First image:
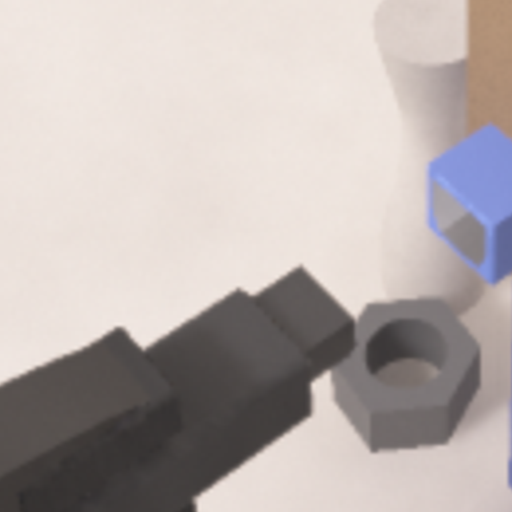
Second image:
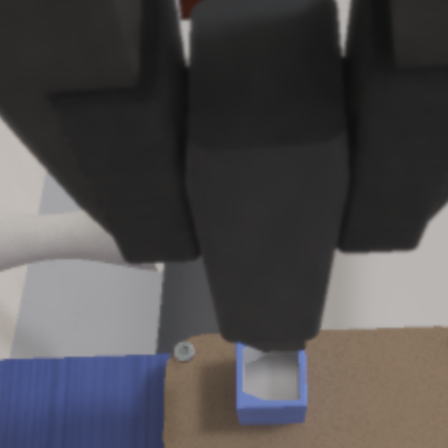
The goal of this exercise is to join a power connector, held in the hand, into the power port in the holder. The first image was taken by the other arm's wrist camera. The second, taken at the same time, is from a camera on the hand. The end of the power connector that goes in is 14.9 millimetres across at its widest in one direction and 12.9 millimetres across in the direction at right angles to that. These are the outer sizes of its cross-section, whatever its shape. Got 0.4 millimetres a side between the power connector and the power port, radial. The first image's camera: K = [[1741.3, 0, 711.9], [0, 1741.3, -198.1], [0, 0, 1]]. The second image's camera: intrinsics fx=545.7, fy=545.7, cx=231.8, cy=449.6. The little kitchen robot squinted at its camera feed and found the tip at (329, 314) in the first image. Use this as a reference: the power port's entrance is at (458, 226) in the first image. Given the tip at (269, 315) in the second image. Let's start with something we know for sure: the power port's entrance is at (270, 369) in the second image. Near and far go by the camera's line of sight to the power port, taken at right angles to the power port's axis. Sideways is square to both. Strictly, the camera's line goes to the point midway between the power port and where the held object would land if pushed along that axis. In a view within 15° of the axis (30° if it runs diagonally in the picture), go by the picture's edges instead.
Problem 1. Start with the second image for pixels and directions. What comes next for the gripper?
It's lined up and straight, so guide it straight in.
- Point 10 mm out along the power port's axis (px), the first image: (414, 256)
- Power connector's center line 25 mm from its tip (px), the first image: (202, 400)
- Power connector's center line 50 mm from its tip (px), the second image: (264, 88)
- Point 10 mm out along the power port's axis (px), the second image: (270, 353)
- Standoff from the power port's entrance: 28 mm
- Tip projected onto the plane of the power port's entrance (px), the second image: (270, 369)
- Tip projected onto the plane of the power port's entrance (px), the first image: (458, 226)
